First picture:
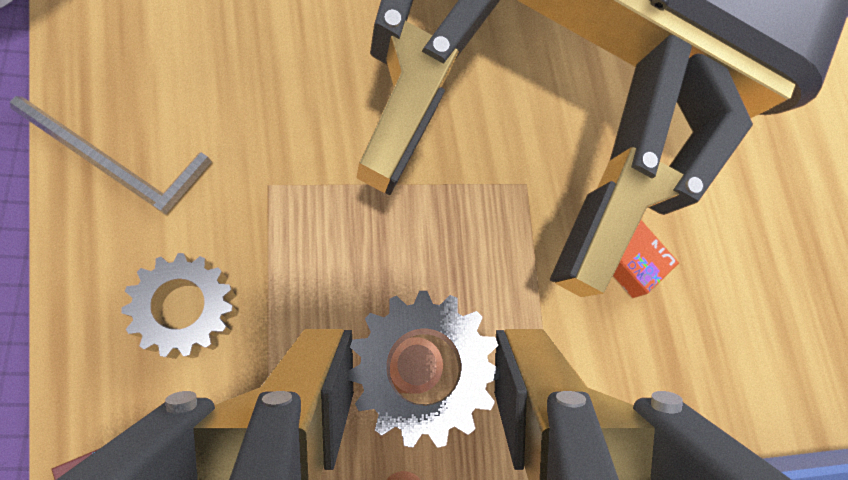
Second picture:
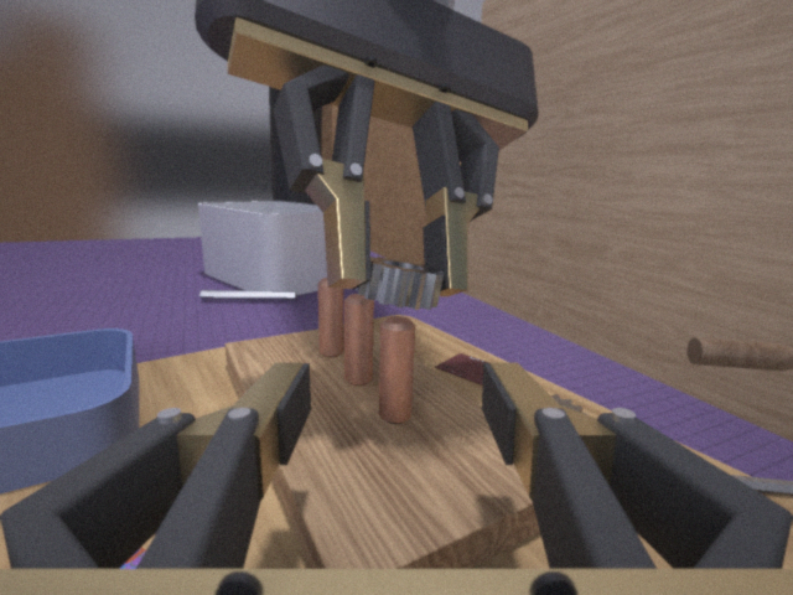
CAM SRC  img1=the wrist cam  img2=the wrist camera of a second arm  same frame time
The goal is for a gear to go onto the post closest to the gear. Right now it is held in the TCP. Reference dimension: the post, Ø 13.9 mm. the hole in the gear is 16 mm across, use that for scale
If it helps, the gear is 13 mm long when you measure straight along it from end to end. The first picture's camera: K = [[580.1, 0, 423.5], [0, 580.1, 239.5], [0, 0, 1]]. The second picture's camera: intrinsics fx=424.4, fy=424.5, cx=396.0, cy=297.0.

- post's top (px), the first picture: (417, 364)
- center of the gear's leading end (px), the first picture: (424, 368)
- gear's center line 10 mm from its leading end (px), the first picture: (424, 367)
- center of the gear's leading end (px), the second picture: (397, 297)
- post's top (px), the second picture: (398, 320)
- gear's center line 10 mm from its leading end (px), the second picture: (401, 273)
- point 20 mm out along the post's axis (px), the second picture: (399, 271)
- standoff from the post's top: 9 mm
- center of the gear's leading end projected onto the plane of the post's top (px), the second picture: (396, 319)
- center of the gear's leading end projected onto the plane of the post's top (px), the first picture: (418, 370)
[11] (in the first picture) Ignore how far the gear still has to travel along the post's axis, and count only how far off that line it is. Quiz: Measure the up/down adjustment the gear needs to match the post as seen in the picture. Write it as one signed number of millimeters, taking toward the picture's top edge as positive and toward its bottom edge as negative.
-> +1 mm
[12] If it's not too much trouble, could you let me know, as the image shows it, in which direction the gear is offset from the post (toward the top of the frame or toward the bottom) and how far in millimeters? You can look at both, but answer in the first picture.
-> Toward the bottom of the frame, 1 mm
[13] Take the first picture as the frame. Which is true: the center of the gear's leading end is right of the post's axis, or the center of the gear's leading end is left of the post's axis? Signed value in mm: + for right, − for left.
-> 0
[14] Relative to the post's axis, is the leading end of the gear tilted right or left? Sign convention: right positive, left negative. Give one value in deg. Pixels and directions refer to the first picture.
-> +10
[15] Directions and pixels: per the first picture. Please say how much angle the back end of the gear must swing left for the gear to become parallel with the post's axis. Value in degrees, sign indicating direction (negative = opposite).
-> -10
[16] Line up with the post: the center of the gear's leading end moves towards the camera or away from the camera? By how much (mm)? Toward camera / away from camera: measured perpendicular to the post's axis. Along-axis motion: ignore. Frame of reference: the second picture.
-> towards, 1 mm
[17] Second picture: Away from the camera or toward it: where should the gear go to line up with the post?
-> Toward it
